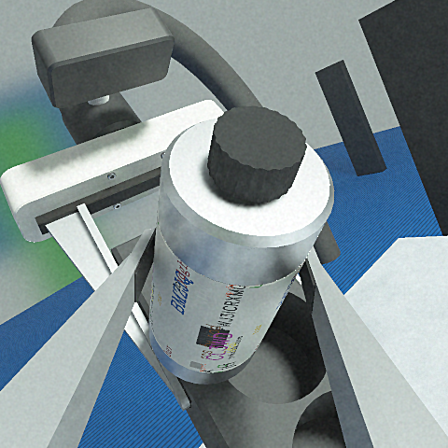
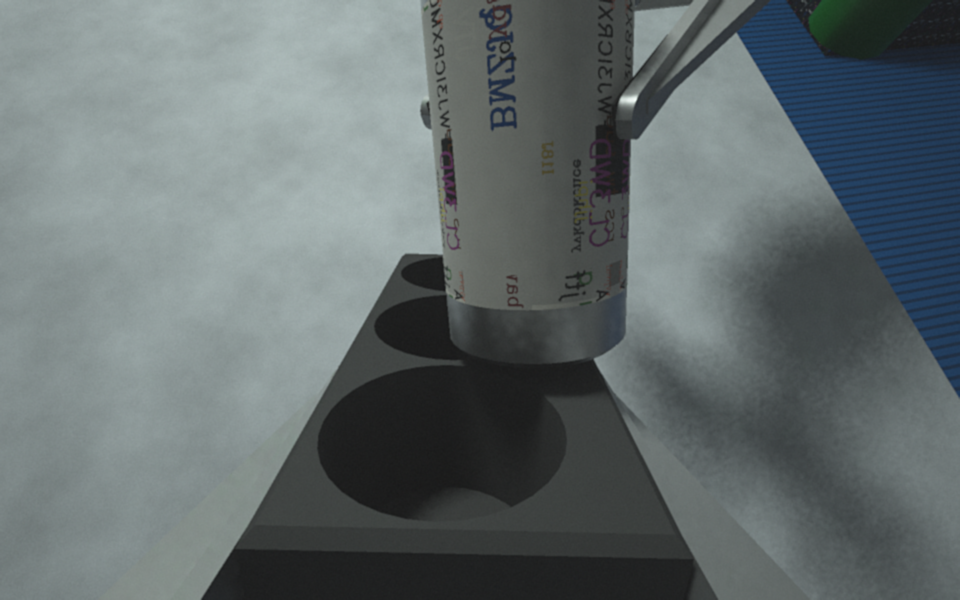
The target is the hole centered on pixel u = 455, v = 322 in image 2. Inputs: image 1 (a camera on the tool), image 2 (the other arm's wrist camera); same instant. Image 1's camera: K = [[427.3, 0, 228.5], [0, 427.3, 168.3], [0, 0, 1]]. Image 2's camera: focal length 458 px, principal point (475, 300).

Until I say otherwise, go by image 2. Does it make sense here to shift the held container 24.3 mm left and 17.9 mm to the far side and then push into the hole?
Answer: Not yet. Tilt the held container's rear end 5.7 degrees right and 4.0 degrees to the near side, pivoting on its leading end. Then make that move, and guide it straight in.
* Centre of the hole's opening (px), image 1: (271, 340)
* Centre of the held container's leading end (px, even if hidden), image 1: (204, 327)
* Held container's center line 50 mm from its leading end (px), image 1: (222, 266)
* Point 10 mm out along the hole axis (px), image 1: (274, 330)
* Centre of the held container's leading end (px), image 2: (535, 334)
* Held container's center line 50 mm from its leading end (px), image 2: (529, 147)
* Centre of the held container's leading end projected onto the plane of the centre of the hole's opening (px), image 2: (534, 351)
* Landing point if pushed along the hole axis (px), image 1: (204, 332)
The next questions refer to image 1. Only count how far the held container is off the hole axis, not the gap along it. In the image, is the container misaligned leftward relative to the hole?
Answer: Yes
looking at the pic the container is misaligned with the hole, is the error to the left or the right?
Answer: to the left
